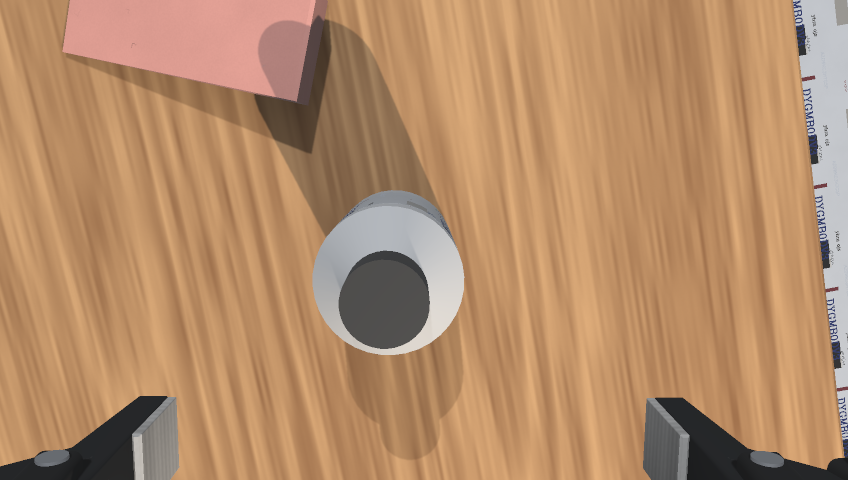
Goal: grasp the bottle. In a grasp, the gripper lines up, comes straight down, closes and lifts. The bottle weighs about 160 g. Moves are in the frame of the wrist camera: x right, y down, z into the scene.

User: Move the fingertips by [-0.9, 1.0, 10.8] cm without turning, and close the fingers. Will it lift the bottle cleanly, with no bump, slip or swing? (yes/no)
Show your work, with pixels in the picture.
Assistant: Open fingertips: [258, 377] and [521, 377]
Their height above the table: 9.5 cm
Way in: clear.
Between the pads: nothing. They close 0.6 cm to the side of it.
Answer: no
